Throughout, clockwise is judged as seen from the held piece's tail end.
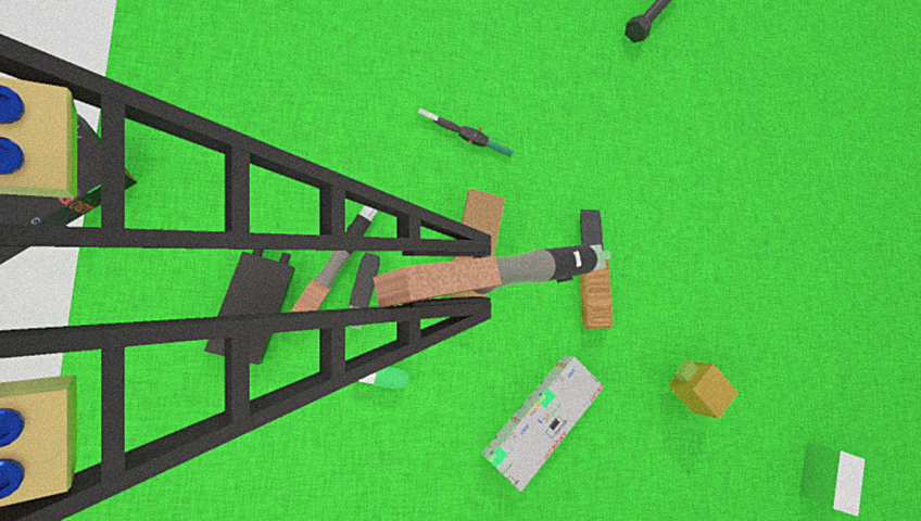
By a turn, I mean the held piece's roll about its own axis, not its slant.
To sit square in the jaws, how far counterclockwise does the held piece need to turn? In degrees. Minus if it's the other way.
-12
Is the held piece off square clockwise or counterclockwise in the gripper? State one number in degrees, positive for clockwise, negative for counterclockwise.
-12
